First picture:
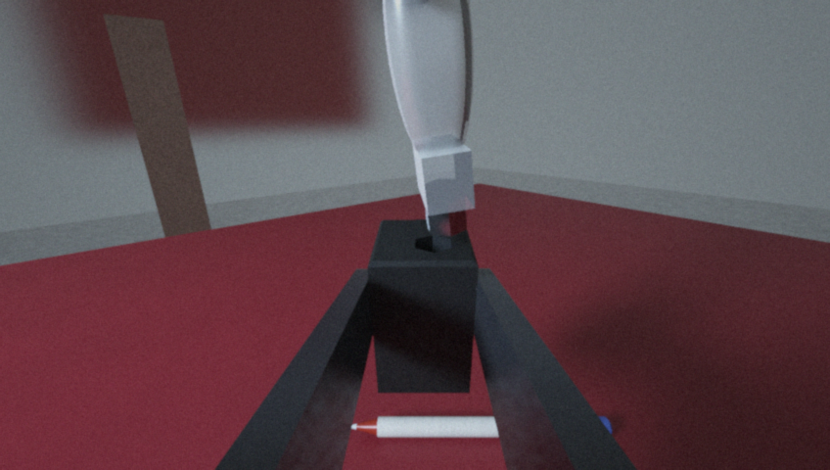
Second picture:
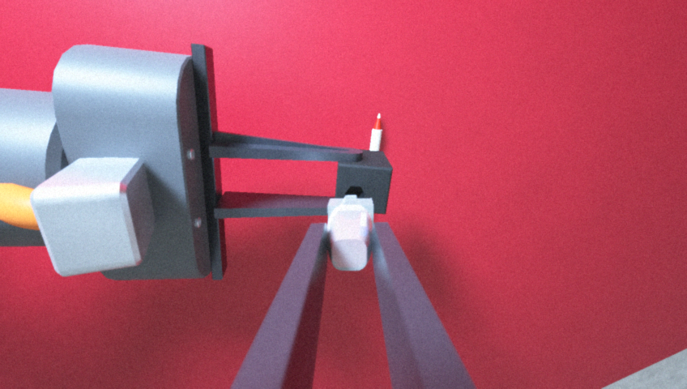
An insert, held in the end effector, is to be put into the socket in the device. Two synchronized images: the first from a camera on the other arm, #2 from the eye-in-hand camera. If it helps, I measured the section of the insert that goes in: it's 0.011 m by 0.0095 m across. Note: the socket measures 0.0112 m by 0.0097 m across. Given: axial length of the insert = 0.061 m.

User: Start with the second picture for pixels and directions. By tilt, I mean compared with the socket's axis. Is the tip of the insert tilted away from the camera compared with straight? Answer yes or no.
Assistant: yes
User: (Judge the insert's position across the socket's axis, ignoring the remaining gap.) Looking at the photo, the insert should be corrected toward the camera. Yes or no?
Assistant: Yes
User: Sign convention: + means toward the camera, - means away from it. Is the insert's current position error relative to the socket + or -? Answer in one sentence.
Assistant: The error is -.
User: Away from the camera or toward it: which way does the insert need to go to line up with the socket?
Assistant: toward
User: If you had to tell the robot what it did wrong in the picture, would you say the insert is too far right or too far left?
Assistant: I'd say it's too far left.
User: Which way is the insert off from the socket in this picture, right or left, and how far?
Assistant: Left, 2.4 mm
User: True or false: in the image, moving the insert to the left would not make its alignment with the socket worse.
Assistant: False
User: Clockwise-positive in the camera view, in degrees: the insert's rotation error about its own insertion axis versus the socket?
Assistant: -6°
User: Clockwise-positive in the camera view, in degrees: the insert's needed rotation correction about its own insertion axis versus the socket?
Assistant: 6°
